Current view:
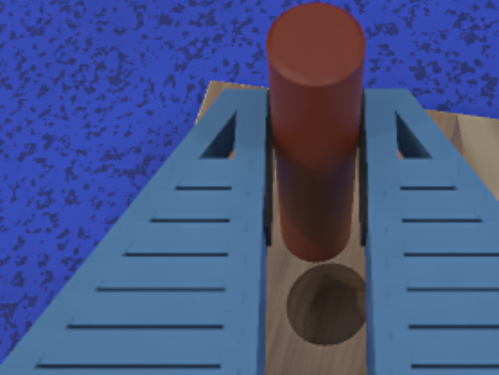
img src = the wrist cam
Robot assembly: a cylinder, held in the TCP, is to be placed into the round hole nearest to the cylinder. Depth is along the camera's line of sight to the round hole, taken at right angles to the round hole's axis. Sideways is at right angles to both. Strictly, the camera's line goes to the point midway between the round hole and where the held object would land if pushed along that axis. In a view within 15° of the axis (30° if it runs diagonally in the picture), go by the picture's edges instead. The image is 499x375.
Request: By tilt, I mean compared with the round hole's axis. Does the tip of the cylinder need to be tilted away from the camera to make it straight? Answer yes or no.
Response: no
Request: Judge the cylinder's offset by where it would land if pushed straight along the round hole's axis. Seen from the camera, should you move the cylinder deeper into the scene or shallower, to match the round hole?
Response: Shallower
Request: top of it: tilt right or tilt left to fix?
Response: left
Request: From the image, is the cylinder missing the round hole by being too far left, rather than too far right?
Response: No
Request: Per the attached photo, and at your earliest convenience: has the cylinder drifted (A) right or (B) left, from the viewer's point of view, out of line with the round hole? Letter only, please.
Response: A
